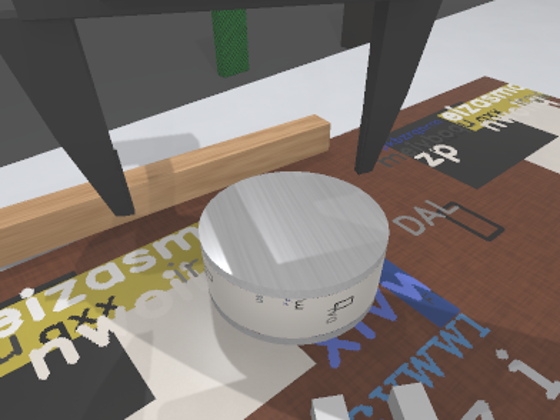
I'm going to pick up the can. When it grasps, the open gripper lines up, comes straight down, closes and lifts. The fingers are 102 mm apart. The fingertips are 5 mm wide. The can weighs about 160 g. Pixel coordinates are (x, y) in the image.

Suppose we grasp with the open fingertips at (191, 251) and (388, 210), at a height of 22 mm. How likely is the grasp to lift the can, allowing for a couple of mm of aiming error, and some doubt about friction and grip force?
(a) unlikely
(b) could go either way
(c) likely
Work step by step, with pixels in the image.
Way in: clear.
The fingers overlap it by 13 mm from their tips.
Width at the pads: 83 mm
Once gripped, the pads press on it about 5° from head-on.
Weight: about 160 g
Center of mass: (293, 249), 9 mm horizontally from the middle of where it's gripped
The pads can hold that.
Answer: c
